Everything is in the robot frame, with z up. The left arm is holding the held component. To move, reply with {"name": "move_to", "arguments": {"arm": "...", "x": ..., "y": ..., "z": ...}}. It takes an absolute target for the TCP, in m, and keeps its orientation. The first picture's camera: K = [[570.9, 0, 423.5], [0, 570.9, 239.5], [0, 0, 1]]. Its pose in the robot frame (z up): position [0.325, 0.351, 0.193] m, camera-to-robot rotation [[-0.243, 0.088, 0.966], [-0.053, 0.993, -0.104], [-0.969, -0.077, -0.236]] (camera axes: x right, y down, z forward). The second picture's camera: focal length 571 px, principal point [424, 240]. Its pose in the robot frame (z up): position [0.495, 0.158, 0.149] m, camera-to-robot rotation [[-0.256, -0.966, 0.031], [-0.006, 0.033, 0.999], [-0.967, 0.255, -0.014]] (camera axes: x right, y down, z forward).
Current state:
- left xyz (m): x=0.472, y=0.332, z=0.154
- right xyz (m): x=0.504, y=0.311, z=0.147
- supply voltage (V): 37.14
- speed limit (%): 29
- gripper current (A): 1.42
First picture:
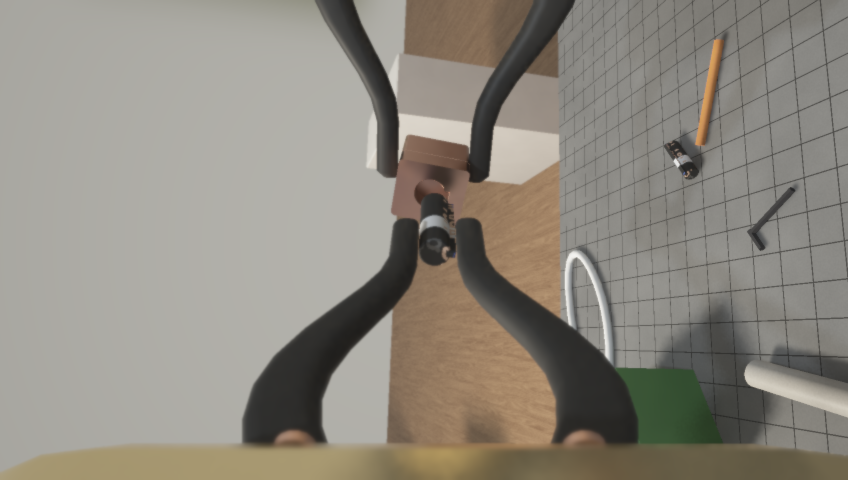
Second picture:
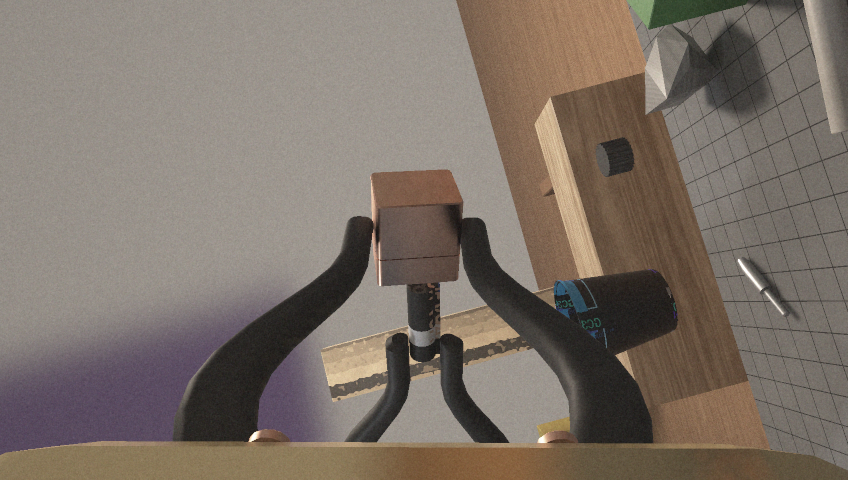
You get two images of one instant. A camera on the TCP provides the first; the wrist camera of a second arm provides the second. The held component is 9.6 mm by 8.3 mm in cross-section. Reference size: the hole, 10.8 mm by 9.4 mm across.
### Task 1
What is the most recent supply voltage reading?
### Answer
37.14 V
